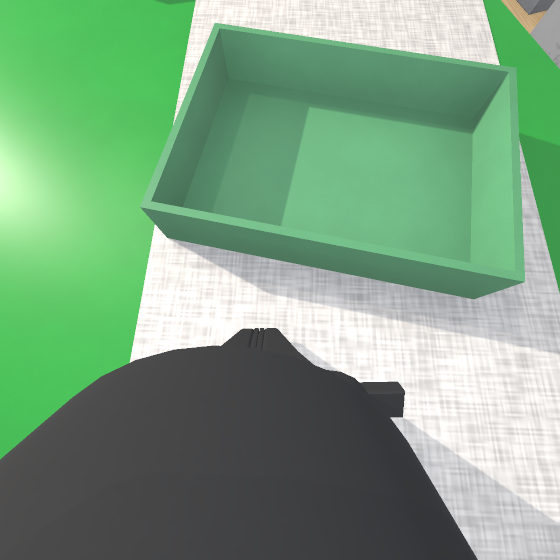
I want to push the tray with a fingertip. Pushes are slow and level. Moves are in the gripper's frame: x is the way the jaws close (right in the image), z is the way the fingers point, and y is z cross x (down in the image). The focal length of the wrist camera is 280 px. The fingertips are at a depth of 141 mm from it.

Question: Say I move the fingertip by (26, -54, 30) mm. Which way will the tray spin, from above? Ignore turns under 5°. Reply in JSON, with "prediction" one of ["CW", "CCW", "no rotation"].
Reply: {"prediction": "no rotation"}

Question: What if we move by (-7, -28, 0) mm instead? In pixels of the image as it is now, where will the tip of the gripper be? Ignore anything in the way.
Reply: (242, 278)
